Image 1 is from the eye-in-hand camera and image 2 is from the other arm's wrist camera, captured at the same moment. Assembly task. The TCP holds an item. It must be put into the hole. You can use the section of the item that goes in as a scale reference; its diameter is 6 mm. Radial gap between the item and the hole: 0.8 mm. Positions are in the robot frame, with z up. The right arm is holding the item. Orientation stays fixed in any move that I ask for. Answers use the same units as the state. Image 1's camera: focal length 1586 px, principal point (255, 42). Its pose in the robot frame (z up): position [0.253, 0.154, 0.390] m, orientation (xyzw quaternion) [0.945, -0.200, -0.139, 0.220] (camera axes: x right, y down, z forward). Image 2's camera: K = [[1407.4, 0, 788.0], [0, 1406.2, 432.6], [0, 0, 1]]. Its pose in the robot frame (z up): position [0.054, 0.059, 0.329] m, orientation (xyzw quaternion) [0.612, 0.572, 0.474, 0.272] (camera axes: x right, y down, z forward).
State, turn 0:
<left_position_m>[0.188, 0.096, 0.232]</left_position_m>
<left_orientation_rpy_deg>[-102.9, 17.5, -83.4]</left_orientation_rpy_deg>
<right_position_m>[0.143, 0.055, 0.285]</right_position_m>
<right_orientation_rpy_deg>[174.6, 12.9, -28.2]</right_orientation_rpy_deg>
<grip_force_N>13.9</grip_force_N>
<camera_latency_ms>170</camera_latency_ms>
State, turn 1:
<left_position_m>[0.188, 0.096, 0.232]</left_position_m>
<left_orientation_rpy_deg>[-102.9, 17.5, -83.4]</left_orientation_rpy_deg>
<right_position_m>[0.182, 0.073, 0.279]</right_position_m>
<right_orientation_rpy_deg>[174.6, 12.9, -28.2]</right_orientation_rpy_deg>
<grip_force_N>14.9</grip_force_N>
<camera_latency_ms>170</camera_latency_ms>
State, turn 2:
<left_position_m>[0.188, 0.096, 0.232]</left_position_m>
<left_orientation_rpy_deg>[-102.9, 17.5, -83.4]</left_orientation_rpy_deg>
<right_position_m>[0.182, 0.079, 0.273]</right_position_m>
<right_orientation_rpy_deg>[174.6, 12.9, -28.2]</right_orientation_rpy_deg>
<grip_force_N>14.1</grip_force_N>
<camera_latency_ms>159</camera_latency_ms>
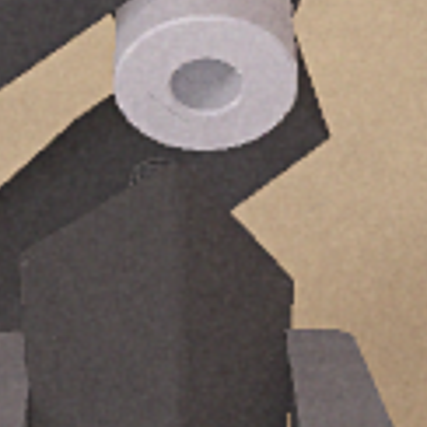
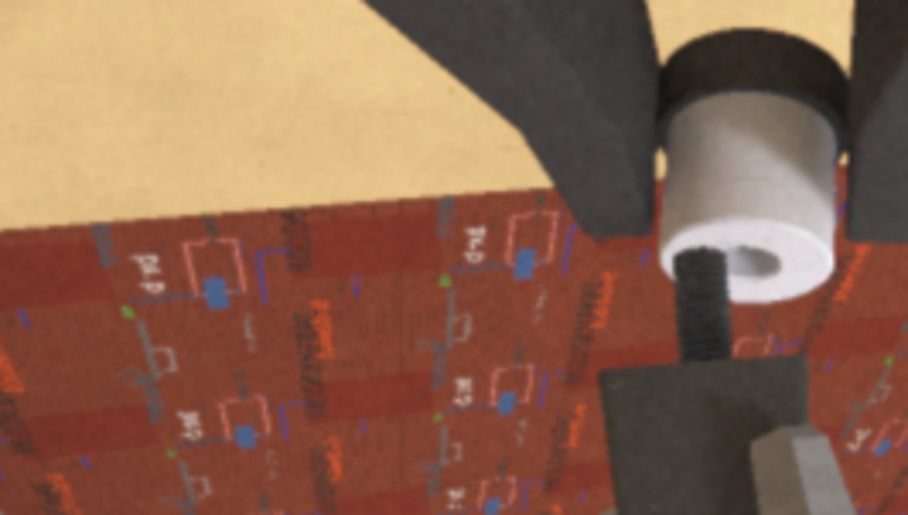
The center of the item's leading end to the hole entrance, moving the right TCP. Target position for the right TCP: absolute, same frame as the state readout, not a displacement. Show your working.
Now at [0.182, 0.079, 0.273]
Move by [0.009, 0.007, -0.003]
x: 0.182 + 0.009 = 0.191
y: 0.079 + 0.007 = 0.086
z: 0.273 - 0.003 = 0.270
Final answer: [0.191, 0.086, 0.270]
